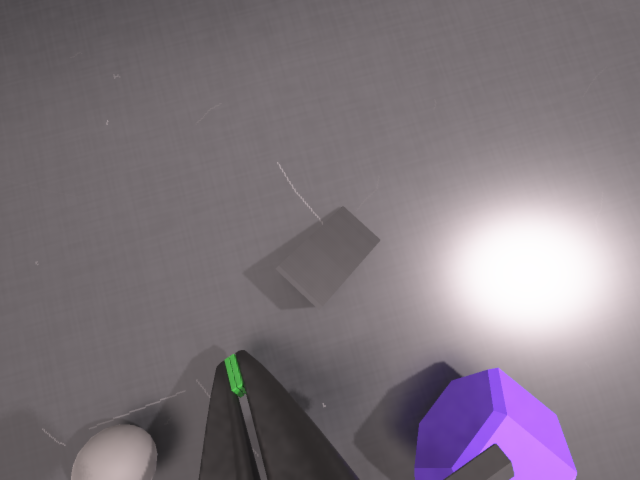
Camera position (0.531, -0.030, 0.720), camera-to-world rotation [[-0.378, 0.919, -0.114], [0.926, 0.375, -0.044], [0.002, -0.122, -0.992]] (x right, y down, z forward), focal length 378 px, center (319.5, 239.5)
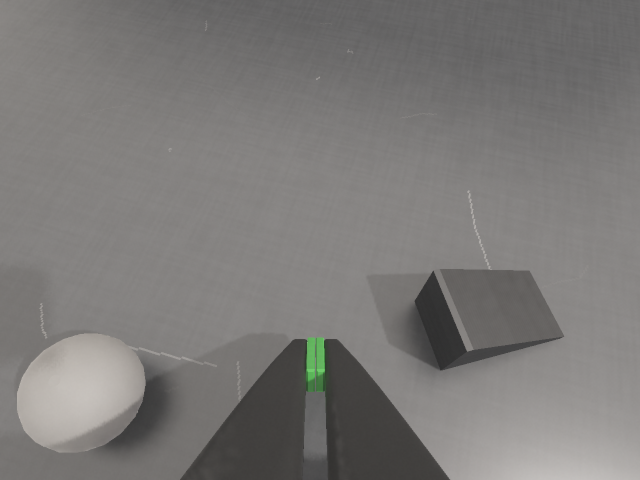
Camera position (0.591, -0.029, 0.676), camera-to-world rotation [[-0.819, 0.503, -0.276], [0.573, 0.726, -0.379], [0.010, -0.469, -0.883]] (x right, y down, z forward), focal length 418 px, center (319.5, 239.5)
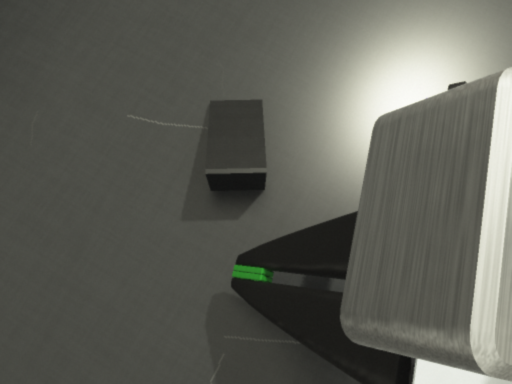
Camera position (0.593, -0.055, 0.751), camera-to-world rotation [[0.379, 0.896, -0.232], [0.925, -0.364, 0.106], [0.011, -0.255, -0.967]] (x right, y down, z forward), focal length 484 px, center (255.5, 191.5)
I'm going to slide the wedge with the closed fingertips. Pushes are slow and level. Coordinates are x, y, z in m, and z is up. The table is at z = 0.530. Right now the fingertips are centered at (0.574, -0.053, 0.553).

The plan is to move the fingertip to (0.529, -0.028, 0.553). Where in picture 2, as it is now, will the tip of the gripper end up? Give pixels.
(487, 331)

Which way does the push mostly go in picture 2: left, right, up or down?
right

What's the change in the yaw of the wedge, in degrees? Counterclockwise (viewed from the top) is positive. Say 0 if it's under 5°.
31

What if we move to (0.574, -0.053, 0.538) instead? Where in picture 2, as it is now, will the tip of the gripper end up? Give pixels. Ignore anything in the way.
(315, 358)

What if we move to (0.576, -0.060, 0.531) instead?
(298, 348)

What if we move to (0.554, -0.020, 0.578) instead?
(475, 389)
